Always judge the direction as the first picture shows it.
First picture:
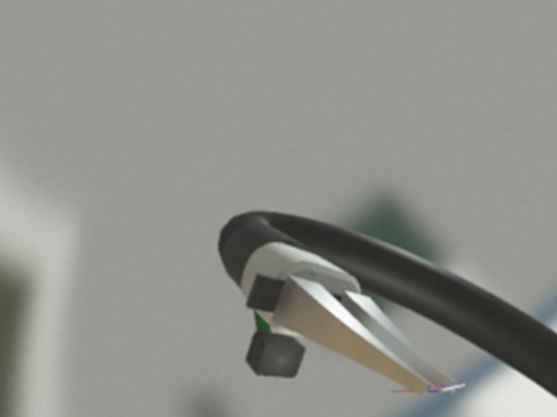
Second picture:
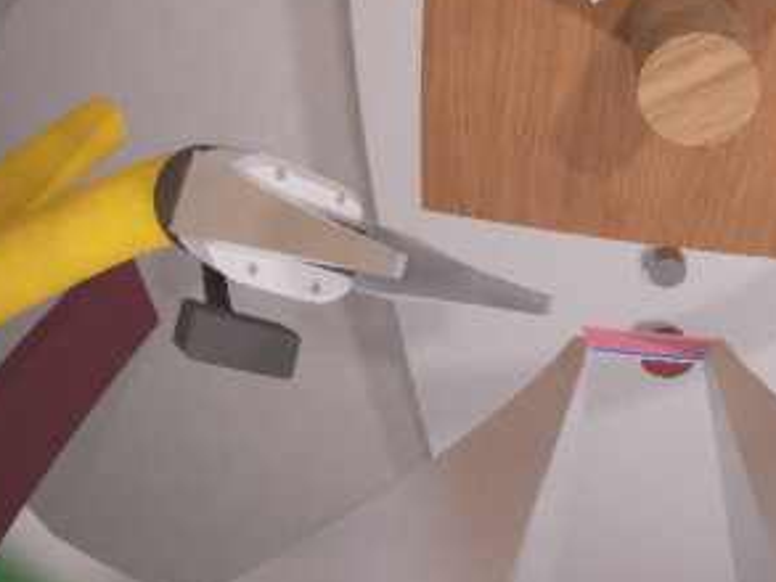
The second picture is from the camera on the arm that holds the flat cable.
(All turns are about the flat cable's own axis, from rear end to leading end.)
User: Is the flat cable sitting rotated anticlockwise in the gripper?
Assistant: Yes

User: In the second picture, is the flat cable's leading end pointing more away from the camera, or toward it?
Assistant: Away

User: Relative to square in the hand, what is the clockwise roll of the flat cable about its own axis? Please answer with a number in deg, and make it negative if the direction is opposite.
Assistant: -5
